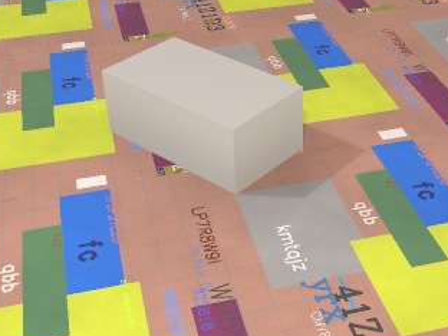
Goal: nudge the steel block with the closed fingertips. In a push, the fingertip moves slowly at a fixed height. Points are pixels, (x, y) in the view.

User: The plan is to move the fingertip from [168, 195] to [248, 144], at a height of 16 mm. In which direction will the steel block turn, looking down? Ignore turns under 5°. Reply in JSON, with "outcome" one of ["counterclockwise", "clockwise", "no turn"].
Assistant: {"outcome": "counterclockwise"}
